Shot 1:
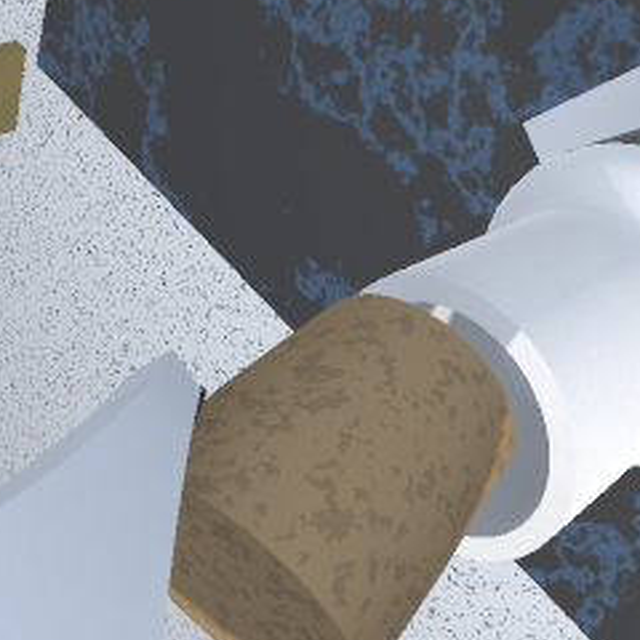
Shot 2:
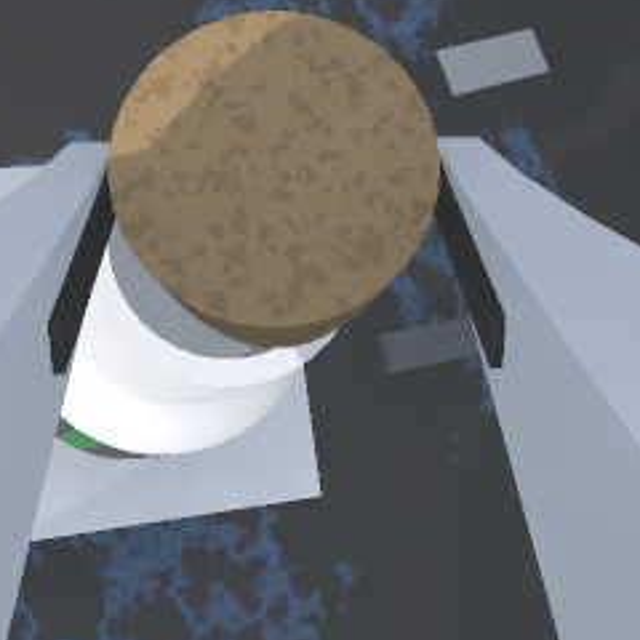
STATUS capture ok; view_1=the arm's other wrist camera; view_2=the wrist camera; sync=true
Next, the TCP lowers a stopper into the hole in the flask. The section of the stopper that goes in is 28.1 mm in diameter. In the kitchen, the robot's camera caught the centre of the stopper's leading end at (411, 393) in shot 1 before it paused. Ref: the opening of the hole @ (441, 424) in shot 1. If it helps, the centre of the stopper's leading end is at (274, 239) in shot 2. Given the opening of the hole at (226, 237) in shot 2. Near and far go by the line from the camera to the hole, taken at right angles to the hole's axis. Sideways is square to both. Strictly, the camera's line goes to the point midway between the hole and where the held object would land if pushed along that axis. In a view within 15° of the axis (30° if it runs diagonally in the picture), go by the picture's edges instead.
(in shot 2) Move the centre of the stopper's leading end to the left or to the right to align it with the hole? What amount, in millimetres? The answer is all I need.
left, 5.1 mm

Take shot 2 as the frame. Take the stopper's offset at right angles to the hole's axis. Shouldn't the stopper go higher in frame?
Yes

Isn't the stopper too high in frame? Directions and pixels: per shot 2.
No

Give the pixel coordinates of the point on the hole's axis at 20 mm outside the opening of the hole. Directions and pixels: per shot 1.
(313, 505)

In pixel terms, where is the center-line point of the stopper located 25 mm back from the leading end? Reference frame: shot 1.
(262, 558)

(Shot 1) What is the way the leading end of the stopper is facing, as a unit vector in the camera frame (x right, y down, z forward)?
[0.57, -0.63, 0.53]

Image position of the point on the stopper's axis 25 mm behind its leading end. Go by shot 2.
(273, 175)

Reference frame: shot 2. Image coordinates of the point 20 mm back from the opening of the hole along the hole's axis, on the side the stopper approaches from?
(269, 195)

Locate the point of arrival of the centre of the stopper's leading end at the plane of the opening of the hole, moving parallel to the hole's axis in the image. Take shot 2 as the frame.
(267, 245)

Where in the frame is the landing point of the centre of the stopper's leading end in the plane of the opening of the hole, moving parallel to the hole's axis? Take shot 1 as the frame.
(432, 381)

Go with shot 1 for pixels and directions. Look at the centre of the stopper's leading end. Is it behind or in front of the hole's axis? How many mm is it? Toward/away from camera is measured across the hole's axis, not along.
in front, 2.3 mm

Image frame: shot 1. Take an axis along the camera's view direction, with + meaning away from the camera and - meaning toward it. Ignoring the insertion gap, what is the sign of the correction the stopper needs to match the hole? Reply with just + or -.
+

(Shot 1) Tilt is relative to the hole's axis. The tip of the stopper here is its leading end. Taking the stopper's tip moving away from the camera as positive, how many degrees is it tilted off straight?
-6°

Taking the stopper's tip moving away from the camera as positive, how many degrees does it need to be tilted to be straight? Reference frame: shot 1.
6°
